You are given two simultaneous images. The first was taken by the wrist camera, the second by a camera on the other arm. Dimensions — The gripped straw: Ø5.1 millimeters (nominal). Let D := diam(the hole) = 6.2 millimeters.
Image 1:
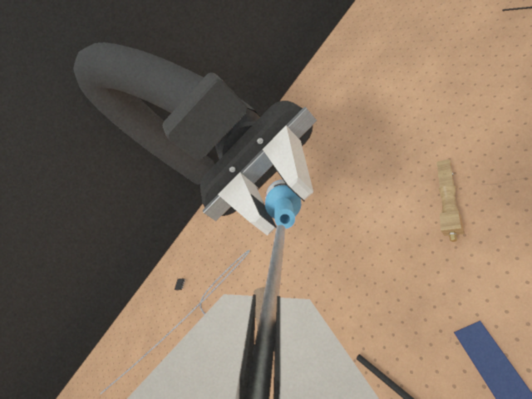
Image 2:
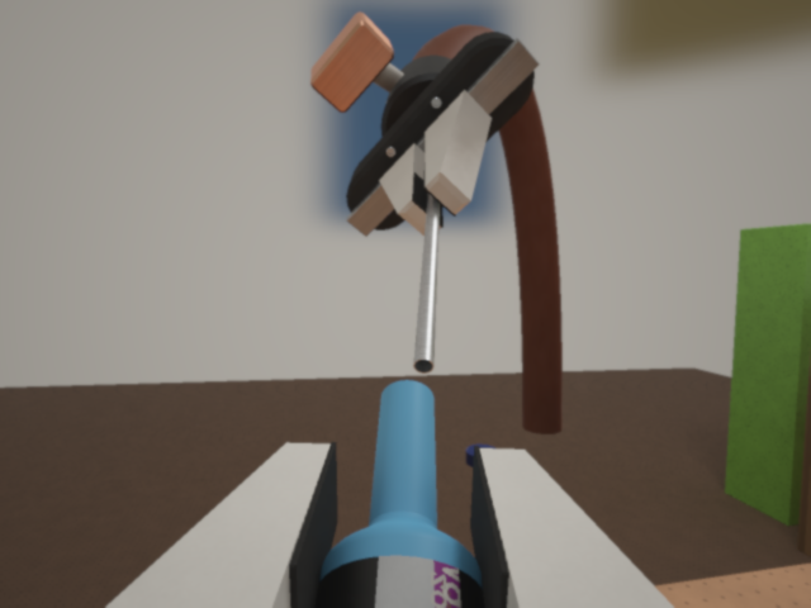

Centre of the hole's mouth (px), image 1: (284, 218)
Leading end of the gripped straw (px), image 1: (280, 229)
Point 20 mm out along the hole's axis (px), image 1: (286, 229)
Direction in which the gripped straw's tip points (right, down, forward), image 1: [0.09, -0.20, 0.98]
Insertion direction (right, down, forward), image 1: [0.03, -0.20, 0.98]
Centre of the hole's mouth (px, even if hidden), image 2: (407, 399)
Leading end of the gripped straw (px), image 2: (423, 366)
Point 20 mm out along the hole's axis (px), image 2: (409, 343)
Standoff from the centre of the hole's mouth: 11 mm
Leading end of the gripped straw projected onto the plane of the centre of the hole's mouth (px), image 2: (423, 399)
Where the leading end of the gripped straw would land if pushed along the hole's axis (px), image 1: (280, 223)

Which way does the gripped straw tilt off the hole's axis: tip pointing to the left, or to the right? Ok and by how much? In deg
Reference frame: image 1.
Right, 3°

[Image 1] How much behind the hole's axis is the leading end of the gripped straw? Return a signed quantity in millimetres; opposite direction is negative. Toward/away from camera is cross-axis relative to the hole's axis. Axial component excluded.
2

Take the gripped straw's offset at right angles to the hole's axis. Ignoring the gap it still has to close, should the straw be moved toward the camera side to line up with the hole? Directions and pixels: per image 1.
Yes

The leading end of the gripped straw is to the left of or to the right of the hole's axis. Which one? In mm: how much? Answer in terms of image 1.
Left, 3 mm
